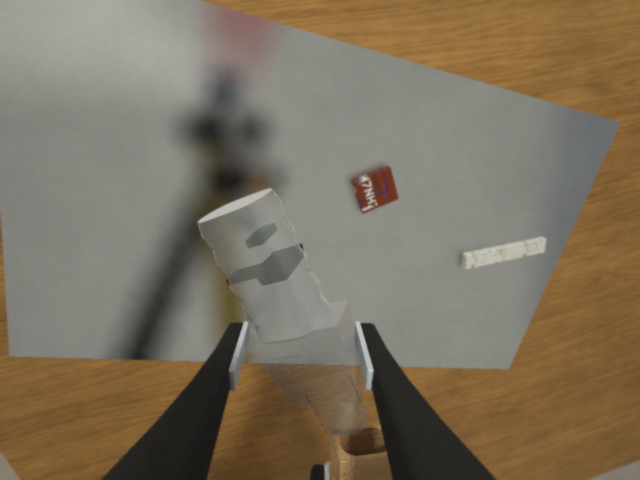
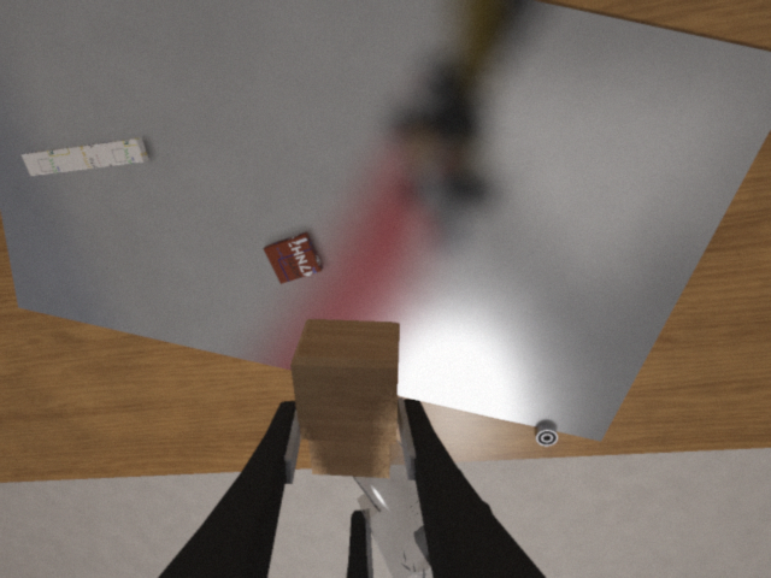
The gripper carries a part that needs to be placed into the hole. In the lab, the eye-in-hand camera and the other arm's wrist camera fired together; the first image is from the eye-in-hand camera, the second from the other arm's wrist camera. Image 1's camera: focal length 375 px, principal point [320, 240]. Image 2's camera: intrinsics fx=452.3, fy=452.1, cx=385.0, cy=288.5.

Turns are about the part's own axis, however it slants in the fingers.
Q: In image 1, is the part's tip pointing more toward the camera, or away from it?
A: Away
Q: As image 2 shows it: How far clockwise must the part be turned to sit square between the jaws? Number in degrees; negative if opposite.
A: 22
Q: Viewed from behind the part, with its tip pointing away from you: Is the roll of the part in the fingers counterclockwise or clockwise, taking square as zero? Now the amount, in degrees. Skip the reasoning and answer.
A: Clockwise, 22°
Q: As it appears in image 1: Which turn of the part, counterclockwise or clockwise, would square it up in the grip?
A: Counterclockwise
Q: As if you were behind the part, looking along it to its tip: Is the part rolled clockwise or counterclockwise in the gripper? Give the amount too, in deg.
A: Clockwise, 22°
